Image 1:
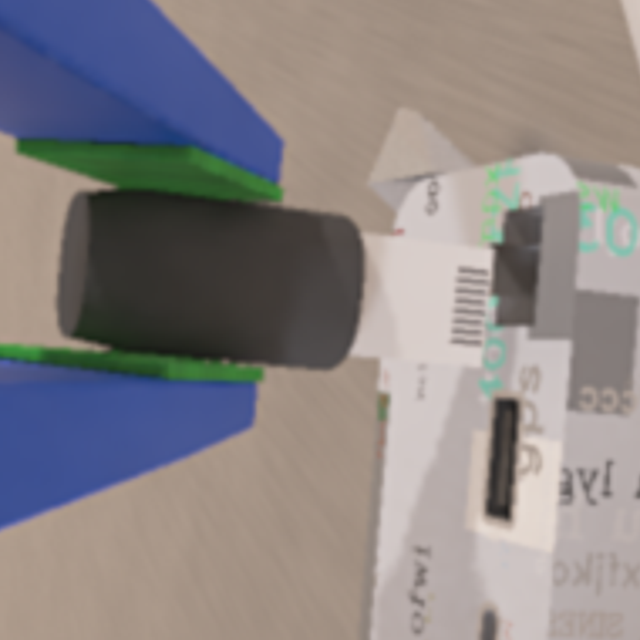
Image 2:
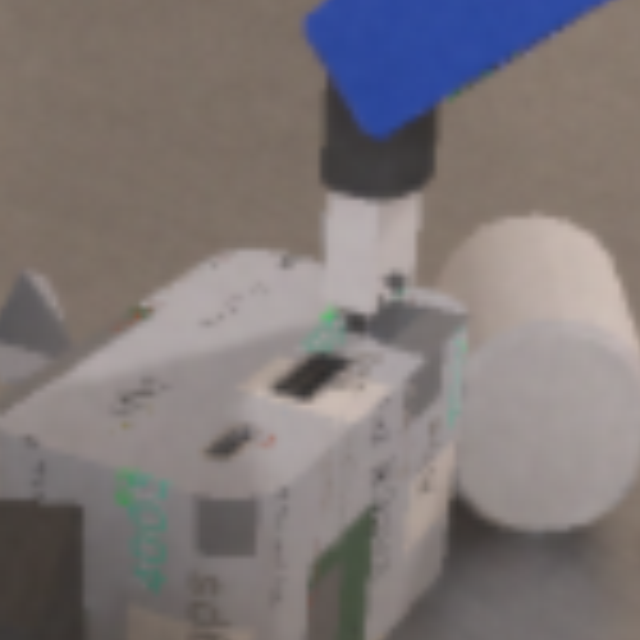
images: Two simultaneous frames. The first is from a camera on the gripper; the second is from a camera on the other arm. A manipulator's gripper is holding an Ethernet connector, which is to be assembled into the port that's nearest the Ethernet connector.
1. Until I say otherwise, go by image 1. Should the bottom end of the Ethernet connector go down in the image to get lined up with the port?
no
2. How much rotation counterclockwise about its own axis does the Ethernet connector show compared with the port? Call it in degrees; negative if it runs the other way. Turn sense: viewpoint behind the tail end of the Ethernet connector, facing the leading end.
-2
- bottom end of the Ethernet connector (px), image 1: x=471, y=308
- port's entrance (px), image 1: x=518, y=267
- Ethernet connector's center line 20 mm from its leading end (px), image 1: x=290, y=288
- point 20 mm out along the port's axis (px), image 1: x=342, y=245
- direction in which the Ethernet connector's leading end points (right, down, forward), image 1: [0.94, 0.08, 0.34]
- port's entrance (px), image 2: x=383, y=318
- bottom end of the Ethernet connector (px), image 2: x=368, y=294
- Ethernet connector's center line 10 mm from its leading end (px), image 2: x=373, y=219
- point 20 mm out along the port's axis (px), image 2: x=394, y=168
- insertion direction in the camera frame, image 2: [-0.05, 0.84, 0.54]
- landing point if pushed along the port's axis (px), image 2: x=365, y=331
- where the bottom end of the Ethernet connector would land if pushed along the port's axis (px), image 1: x=513, y=313
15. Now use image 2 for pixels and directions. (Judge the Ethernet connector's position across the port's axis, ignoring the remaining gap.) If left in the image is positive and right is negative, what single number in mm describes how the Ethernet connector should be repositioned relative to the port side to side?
-2 mm
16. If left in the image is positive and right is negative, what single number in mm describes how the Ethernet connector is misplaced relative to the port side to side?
+2 mm
